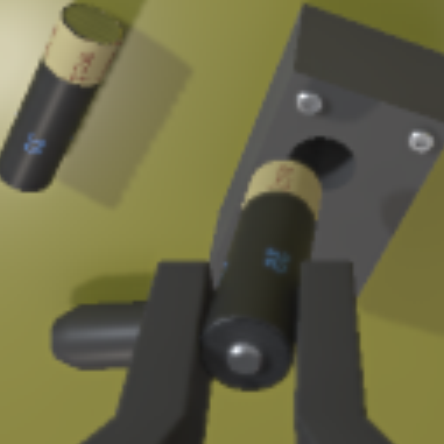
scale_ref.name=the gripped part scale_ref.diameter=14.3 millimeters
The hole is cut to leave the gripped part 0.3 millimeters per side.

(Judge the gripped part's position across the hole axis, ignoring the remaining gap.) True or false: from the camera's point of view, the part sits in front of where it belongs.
True
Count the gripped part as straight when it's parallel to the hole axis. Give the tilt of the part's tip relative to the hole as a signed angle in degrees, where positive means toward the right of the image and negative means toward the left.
+3°
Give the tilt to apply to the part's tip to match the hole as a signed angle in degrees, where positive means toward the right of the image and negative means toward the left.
-3°
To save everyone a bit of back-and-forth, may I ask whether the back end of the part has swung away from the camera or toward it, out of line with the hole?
Toward
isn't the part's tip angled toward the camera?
no
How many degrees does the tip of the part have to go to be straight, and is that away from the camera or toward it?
10°, toward the camera
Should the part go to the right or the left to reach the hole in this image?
The right
